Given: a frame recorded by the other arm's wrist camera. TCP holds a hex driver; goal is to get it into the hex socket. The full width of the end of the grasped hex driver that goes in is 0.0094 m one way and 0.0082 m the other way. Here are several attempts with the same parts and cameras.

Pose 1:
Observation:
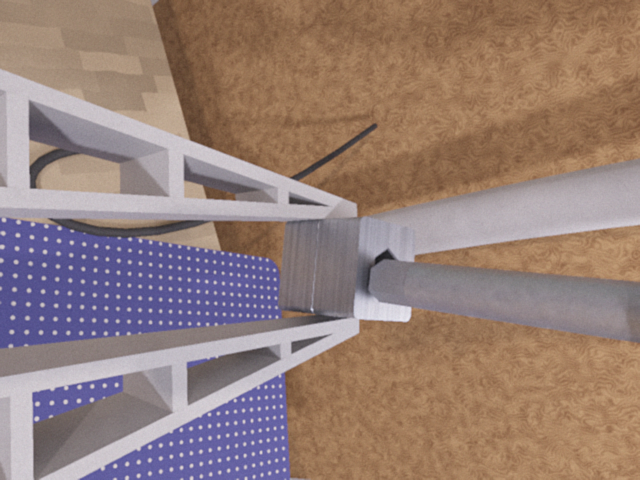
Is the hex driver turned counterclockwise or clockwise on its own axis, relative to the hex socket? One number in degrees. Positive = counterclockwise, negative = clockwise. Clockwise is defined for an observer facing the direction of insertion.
0

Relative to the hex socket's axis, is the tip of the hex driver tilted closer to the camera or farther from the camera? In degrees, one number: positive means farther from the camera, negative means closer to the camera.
0

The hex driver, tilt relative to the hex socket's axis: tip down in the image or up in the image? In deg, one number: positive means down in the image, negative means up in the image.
-3

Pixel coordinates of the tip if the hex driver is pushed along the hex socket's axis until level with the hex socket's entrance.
(377, 280)

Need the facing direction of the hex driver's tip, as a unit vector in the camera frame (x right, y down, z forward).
[-0.71, -0.05, 0.70]

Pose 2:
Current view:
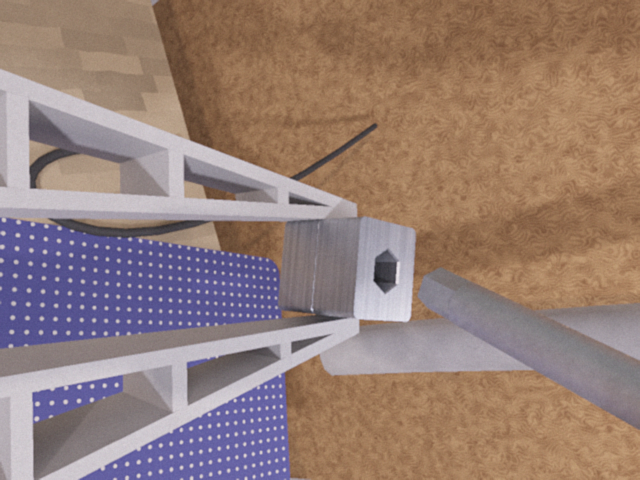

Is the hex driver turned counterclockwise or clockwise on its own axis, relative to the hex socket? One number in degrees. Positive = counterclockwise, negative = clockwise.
2

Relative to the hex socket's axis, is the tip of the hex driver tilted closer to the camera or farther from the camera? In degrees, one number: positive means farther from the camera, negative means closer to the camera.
12

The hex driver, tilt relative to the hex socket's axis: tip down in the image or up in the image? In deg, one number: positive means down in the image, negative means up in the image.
-18

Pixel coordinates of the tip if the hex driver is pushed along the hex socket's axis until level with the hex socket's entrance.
(397, 284)

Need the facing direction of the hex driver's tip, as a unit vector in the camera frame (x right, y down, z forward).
[-0.52, -0.29, 0.80]

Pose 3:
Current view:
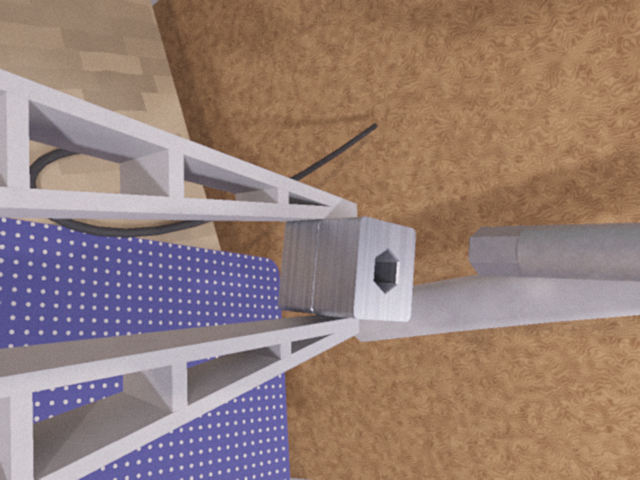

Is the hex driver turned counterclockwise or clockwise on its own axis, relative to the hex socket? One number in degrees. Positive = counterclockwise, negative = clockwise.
2

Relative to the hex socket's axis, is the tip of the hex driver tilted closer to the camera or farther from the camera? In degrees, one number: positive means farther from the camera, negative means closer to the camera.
-1

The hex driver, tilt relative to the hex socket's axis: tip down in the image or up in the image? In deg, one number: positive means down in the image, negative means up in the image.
0

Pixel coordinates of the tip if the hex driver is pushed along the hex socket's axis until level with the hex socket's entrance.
(380, 251)

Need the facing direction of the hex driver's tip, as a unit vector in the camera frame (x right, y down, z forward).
[-0.73, 0.01, 0.69]

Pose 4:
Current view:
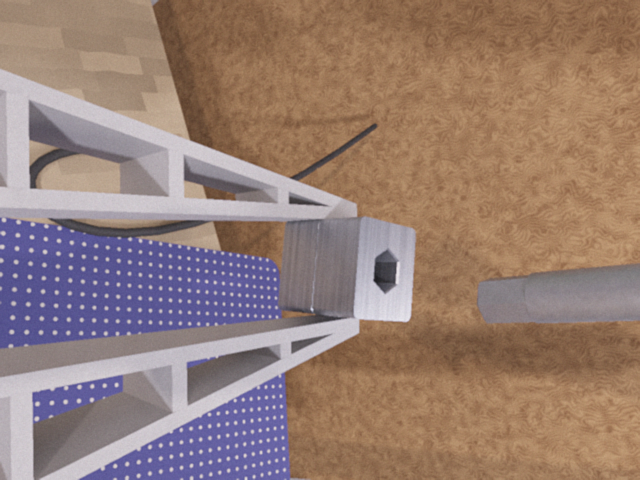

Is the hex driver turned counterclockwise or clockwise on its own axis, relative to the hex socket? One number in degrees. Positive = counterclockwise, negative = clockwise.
-16

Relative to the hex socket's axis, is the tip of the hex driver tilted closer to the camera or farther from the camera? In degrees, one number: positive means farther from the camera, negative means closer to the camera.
-1

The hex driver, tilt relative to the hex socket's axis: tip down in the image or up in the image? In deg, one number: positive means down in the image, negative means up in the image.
7

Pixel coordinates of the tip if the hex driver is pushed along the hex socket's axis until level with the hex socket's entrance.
(392, 294)

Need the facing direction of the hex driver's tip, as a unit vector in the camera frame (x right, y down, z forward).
[-0.73, 0.13, 0.68]

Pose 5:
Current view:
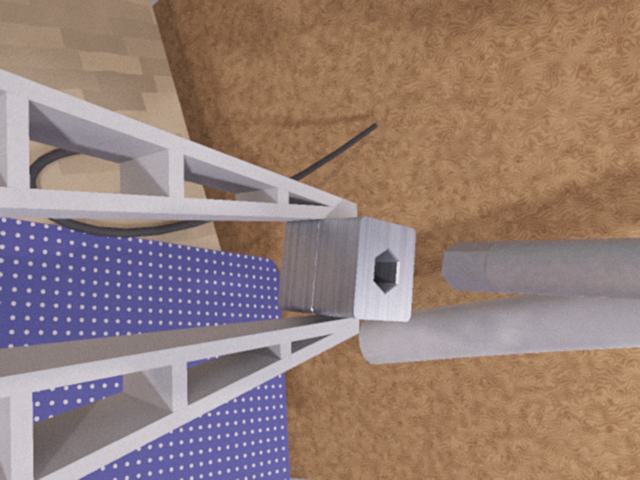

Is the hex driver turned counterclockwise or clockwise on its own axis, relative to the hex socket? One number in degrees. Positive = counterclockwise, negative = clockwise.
0

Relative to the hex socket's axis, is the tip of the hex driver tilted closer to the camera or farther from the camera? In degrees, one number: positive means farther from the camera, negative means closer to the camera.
3

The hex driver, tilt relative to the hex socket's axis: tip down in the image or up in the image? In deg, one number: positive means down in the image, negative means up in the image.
0

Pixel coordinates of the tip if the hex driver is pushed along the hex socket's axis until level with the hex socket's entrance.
(374, 264)

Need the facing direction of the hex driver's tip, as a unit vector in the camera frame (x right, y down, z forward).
[-0.68, 0.02, 0.73]

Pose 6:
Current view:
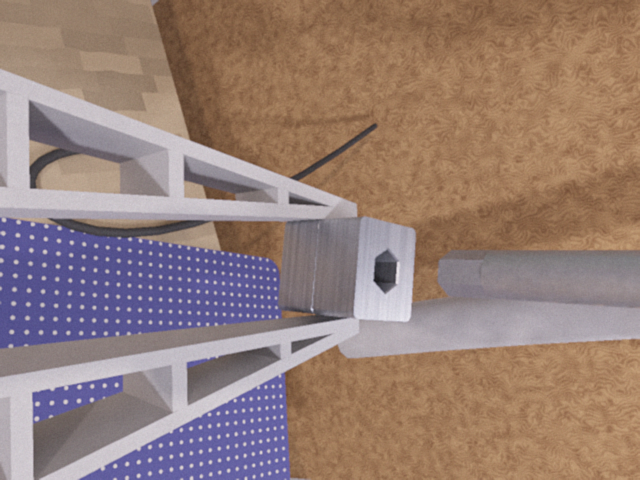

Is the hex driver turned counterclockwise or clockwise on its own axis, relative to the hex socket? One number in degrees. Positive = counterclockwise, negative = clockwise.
0

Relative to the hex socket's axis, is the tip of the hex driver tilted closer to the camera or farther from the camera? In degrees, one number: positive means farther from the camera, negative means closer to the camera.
0

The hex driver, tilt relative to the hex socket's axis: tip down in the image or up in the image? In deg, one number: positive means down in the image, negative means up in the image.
0

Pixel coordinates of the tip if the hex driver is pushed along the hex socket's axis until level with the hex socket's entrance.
(386, 271)

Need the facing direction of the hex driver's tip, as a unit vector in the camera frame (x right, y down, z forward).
[-0.72, 0.01, 0.70]

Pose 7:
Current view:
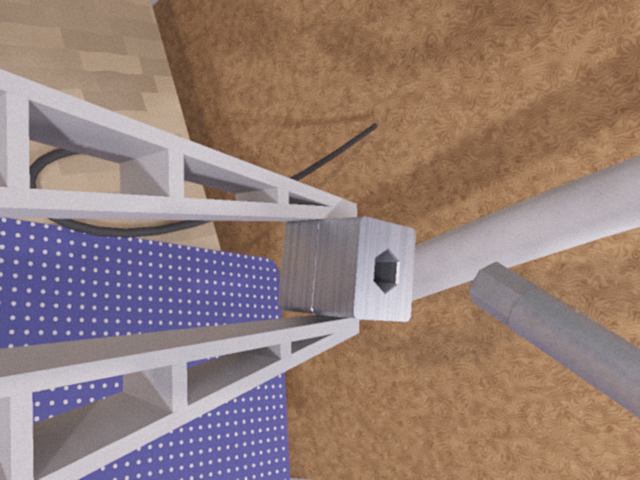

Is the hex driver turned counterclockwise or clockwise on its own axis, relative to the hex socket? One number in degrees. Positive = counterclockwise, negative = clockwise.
0

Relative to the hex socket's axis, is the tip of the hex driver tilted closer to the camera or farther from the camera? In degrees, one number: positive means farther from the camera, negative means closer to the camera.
1

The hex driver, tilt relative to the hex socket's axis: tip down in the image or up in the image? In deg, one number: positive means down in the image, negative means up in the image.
-29

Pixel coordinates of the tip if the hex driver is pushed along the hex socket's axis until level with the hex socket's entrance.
(388, 276)

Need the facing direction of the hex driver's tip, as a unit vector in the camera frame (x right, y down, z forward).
[-0.60, -0.46, 0.65]

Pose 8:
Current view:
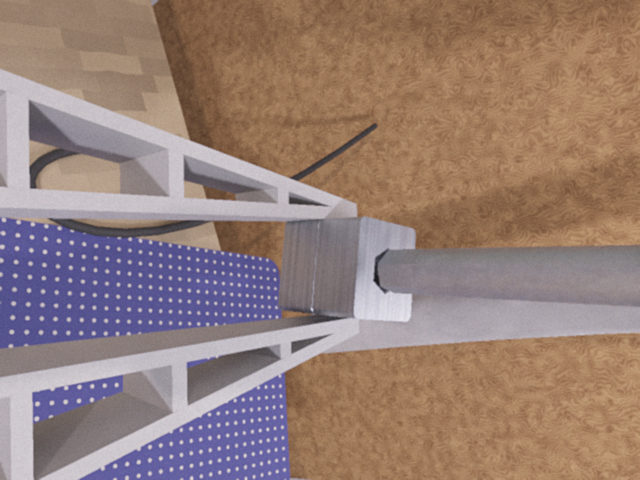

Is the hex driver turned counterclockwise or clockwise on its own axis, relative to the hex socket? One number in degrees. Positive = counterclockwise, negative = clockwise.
16

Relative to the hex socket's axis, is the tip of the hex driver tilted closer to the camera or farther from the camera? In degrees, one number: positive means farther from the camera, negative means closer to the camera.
2

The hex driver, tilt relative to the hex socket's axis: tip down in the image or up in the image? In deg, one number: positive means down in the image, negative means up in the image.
1

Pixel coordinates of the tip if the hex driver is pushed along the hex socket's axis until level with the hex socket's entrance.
(373, 270)

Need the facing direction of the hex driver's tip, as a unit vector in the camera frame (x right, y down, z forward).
[-0.69, 0.03, 0.72]
